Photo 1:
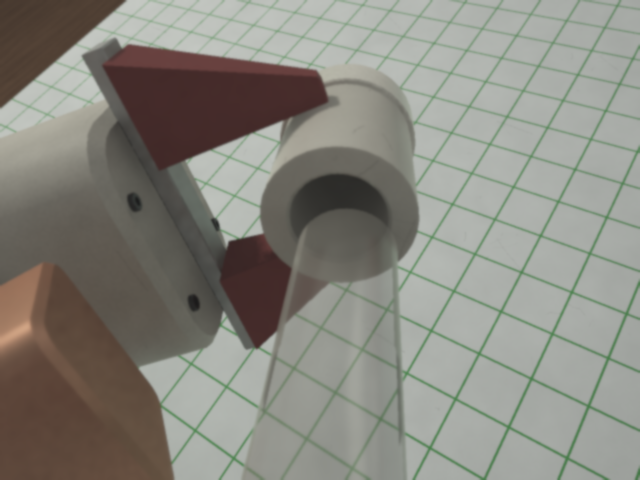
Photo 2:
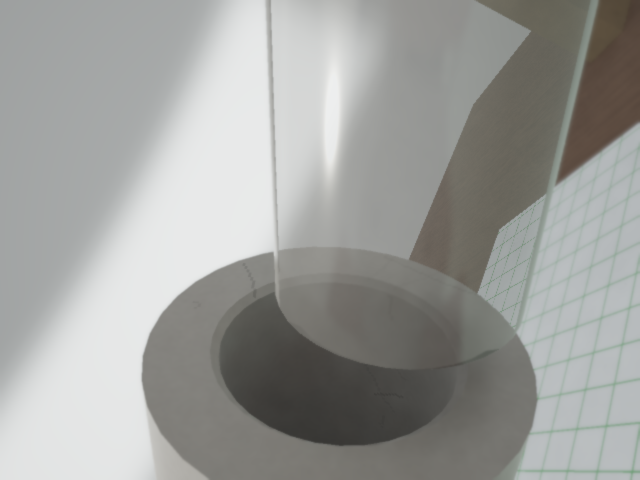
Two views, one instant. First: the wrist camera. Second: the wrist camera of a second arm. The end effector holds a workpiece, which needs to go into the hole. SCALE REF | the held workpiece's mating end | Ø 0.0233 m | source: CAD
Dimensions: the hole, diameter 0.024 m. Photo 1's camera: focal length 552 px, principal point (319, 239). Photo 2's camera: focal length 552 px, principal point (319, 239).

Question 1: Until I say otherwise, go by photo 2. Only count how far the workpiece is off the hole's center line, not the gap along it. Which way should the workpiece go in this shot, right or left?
It should go left.

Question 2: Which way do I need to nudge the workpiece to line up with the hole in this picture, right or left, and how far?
Left, 5 mm

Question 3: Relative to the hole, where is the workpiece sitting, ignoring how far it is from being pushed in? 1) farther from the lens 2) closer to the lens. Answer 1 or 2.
1

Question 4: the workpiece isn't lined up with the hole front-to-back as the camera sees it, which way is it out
back, away from the camera

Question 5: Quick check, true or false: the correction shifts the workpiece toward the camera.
True

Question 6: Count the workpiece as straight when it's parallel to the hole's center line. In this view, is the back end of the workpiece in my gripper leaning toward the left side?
Yes
